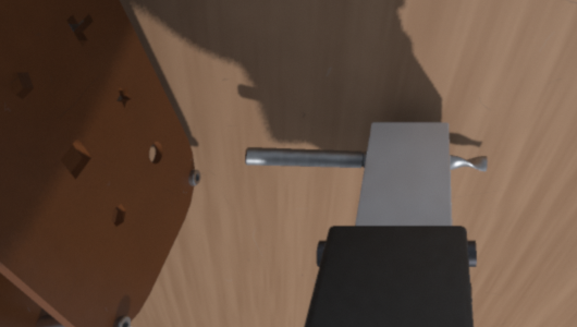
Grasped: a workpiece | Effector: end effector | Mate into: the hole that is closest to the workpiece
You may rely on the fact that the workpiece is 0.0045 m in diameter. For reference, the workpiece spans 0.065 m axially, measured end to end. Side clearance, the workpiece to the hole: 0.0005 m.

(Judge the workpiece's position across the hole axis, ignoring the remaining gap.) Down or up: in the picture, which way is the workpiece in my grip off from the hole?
down
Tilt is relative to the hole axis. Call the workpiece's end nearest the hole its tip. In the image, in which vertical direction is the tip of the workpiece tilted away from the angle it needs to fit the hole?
Up
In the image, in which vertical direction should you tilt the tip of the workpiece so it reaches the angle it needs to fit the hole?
Down
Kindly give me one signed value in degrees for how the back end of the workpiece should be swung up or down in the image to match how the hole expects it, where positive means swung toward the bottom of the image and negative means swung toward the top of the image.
-2.0°
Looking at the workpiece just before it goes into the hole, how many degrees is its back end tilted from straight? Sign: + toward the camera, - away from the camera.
-17.3°
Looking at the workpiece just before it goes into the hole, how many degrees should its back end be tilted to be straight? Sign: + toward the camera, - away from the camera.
+17.3°
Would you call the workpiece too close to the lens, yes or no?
No
